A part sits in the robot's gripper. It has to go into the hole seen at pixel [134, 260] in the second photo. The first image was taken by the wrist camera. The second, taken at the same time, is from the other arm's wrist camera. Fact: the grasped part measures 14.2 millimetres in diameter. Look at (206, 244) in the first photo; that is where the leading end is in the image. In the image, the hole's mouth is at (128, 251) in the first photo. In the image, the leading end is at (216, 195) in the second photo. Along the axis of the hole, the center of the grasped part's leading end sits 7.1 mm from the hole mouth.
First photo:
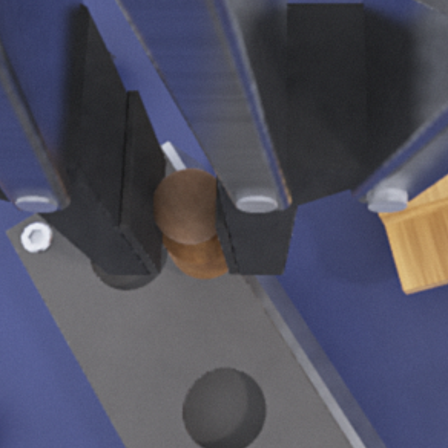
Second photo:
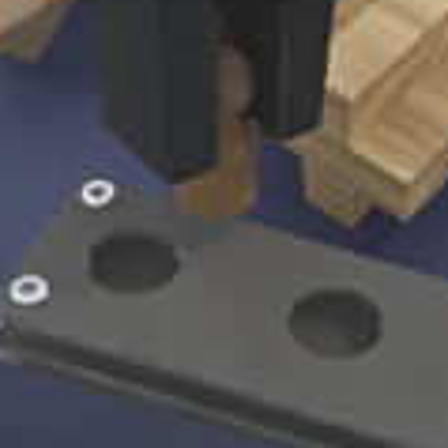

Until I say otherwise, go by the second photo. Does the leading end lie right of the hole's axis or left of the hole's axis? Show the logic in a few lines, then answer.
Leading end at (216, 195), hole at (134, 260)
Gap along the axis ≈ 7.1 mm
Pushed straight in, it lands at (216, 223)
Its miss has a component of 83.4 px right
Scale that way ≈ 5.64 px/mm
Offset = 83.4 / 5.64 = 14.8 mm
Final answer: right

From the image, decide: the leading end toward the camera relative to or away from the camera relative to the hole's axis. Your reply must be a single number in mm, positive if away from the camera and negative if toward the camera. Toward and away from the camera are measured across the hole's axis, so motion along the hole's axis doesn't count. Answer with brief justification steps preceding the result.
The second photo: leading end at (216, 195), hole at (134, 260)
The first photo: leading end at (206, 244), hole at (128, 251)
Let g be the gap along the axis, d the offset away from the second photo's camera, and s the offset to the right in the second photo
s ≈ 14.8 mm
In the second photo it looks 10.8 mm out along the axis: 0.7 g + 0.71 d - 0.03 s = 10.8
In the first photo it looks -10.7 mm across the axis (down is positive): -0.99 d - 0.14 s = -10.7
Solving: g = 7.2 mm, d = 8.7 mm
Final answer: +8.7

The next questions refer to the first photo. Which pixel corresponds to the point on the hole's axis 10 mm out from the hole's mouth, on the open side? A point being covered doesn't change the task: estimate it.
(116, 240)

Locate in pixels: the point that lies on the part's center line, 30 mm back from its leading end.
(186, 195)

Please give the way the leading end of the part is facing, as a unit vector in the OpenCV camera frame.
[0.01, 0.31, 0.95]

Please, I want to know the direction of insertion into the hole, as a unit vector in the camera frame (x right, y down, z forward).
[0.05, 0.26, 0.96]

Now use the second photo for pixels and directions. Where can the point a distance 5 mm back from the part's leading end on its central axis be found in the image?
(216, 173)

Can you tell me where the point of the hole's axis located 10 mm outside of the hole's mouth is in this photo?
(131, 219)

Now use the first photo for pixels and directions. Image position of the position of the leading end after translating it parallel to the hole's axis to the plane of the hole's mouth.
(211, 251)
